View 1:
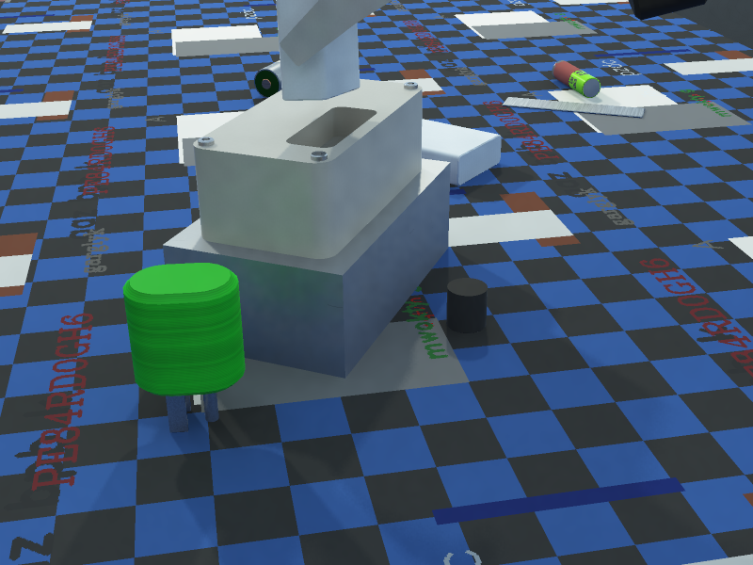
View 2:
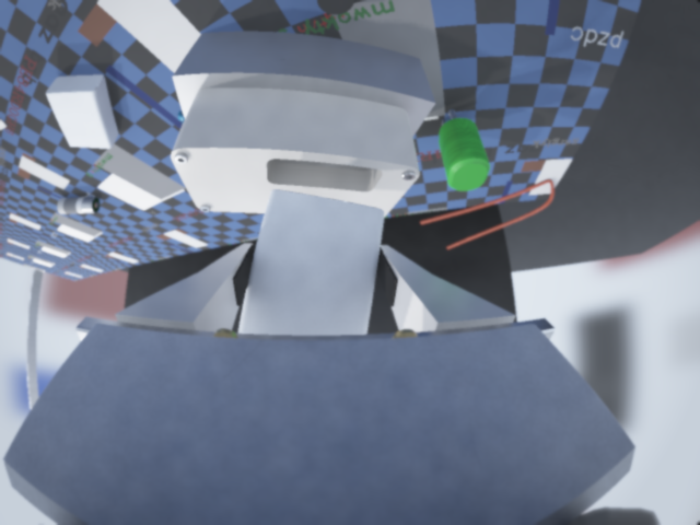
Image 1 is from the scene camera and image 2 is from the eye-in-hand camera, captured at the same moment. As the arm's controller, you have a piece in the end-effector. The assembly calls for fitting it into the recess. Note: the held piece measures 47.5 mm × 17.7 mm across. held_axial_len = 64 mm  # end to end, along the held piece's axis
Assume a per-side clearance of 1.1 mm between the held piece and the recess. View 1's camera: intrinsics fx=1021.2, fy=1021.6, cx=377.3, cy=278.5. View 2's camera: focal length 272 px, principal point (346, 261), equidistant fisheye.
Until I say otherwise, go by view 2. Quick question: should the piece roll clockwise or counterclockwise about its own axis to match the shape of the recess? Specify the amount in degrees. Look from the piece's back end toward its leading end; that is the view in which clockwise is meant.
Clockwise, 7 deg

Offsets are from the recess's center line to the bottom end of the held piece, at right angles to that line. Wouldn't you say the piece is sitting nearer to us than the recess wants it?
No

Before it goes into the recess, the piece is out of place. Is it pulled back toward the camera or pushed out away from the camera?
Pushed out

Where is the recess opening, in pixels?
(323, 176)

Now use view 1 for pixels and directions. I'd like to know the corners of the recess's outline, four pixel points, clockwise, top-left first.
(282, 142), (335, 105), (380, 110), (330, 148)

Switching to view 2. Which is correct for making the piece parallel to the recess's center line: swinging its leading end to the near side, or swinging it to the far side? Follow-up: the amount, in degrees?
Far side, 4 deg

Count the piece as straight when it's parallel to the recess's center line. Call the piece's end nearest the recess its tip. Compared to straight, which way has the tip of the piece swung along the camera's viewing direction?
Toward the camera

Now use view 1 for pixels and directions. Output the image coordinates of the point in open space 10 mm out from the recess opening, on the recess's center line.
(332, 101)

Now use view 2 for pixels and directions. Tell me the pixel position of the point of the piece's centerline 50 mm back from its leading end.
(304, 324)

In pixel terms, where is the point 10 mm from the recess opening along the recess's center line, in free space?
(323, 195)

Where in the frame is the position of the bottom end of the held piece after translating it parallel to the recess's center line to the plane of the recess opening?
(327, 180)

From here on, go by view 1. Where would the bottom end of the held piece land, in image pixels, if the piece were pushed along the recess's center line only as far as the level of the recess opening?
(324, 126)

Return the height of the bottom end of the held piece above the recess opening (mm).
13.1 mm

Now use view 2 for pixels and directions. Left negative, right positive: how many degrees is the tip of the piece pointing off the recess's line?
10°

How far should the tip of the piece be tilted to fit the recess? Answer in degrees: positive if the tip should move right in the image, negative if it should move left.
-10°

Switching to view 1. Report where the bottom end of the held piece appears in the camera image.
(323, 94)

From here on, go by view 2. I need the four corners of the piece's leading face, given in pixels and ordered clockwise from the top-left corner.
(271, 188), (384, 209), (376, 222), (277, 204)

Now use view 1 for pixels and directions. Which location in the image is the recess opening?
(333, 126)

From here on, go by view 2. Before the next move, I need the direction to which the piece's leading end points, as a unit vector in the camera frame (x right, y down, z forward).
[0.16, -0.96, 0.21]

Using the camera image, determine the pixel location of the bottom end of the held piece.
(327, 205)

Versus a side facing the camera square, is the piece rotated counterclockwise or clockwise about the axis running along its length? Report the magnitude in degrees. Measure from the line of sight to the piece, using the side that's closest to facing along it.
Counterclockwise, 2 deg

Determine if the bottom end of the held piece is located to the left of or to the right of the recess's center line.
Right

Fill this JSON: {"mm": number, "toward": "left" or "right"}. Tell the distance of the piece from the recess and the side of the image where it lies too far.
{"mm": 1.6, "toward": "right"}

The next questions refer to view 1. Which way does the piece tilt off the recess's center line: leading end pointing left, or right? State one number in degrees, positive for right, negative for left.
1
